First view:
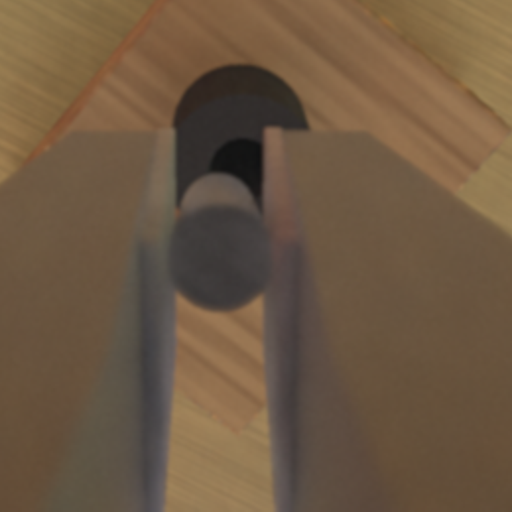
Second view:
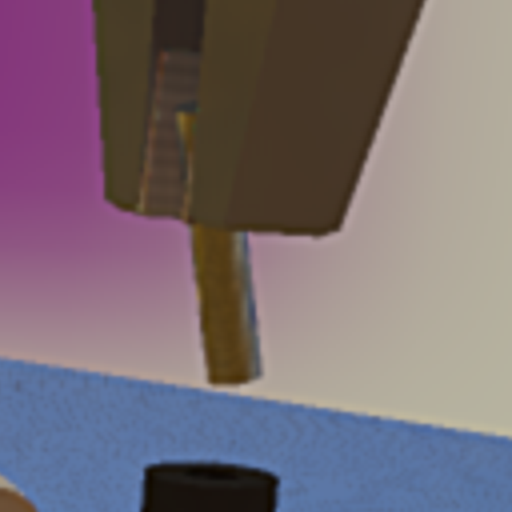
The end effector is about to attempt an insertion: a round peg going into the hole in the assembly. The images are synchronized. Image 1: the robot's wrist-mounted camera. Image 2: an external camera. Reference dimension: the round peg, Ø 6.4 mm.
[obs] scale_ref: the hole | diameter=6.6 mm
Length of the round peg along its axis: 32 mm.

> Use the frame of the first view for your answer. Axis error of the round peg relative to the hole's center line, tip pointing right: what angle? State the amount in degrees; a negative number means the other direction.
-1
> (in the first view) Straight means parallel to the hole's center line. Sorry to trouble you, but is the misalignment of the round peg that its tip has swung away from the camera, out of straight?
Yes
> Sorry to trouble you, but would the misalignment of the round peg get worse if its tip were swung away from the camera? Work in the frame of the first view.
Yes
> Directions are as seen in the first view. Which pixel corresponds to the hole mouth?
(242, 169)
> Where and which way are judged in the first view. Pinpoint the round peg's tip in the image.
(217, 209)
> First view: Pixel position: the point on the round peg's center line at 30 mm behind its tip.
(220, 254)
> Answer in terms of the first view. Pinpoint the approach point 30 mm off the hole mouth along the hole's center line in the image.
(252, 293)
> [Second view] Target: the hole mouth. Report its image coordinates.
(211, 473)
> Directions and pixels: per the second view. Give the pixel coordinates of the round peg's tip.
(234, 376)
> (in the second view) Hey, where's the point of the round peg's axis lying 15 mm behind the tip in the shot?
(220, 249)
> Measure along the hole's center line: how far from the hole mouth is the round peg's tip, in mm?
11.7 mm
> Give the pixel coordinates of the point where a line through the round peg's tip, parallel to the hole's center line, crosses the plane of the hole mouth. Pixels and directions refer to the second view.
(226, 477)
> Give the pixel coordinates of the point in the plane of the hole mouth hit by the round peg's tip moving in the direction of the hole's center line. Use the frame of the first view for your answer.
(217, 170)
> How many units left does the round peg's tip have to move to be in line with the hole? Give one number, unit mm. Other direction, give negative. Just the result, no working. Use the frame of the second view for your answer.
1.7
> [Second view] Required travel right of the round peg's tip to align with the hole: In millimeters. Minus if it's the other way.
-1.7
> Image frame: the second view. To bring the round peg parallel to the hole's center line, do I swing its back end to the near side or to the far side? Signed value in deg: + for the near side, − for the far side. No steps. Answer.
-9
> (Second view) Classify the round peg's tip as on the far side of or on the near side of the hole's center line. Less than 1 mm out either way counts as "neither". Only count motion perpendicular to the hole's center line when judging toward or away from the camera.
near side
